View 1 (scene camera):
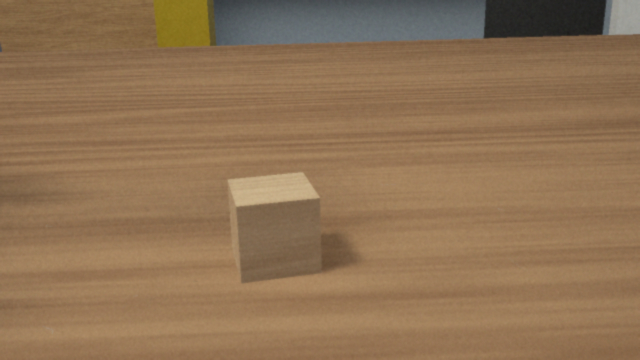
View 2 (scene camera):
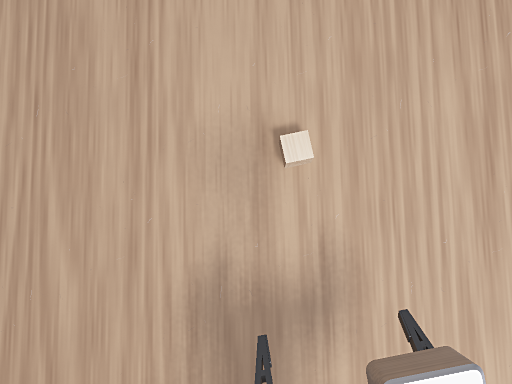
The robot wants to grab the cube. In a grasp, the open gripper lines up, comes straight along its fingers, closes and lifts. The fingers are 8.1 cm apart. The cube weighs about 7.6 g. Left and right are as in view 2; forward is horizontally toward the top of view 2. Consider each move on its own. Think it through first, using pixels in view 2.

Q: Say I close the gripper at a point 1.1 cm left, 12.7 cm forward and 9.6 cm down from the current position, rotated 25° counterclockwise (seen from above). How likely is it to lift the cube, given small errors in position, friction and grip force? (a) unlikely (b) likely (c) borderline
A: Open fingertips: (259, 180) and (337, 125)
Their height above the table: 1.0 cm
Way in: clear.
The fingers overlap it by 1.7 cm from their tips.
Width at the pads: 2.6 cm
Once gripped, the pads press on it about 10° from head-on.
Weight: about 7.6 g
Center of mass: (295, 149)
The pads can hold that.
Answer: b

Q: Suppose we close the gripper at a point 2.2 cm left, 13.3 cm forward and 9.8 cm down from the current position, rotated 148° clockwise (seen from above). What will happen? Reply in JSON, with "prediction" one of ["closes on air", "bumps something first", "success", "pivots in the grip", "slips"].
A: Open fingertips: (250, 177) and (321, 114)
Their height above the table: 0.9 cm
Way in: clear.
The fingers overlap it by 1.2 cm from their tips.
They meet a corner or a slope.
That's too steep for friction to hold.
Answer: {"prediction": "slips"}

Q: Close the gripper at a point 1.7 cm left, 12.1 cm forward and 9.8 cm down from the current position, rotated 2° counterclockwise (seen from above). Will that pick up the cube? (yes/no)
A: Open fingertips: (244, 169) and (338, 149)
Their height above the table: 0.8 cm
Way in: clear.
The fingers overlap it by 0.9 cm from their tips.
Width at the pads: 2.3 cm
Once gripped, the pads press on it head-on.
Weight: about 7.6 g
Center of mass: (295, 149)
The pads can hold that.
Answer: yes

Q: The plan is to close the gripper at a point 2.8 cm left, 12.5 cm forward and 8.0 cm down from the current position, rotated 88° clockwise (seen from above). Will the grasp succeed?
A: Open fingertips: (269, 103) and (291, 200)
Their height above the table: 2.6 cm
Way in: clear.
Between the pads: nothing. They close 0.4 cm short of it.
Answer: No.

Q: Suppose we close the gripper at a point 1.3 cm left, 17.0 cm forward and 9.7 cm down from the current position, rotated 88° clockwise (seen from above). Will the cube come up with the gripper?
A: Open fingertips: (285, 59) and (306, 149)
Their height above the table: 0.9 cm
Way in: a finger hits the cube at (284, 151).
Answer: No.

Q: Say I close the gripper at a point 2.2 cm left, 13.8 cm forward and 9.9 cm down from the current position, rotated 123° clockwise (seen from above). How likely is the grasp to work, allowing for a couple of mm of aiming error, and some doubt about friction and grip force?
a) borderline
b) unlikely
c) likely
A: Open fingertips: (267, 183) and (303, 97)
Their height above the table: 0.7 cm
Way in: clear.
The fingers overlap it by 0.9 cm from their tips.
They only catch its edge, so the first finger pushes it aside.
Answer: b

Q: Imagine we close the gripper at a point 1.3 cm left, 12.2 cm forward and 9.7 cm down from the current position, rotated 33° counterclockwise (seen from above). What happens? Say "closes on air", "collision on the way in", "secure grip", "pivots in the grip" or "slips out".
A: Open fingertips: (261, 190) and (331, 125)
Their height above the table: 1.0 cm
Way in: clear.
The fingers overlap it by 1.6 cm from their tips.
They meet a corner or a slope.
That's too steep for friction to hold.
Answer: slips out

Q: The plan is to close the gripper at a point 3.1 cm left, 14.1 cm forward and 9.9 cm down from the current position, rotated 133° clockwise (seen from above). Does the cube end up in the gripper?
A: Open fingertips: (248, 176) and (300, 98)
Their height above the table: 0.7 cm
Way in: clear.
Between the pads: nothing. They close 0.3 cm short of it.
Answer: No.
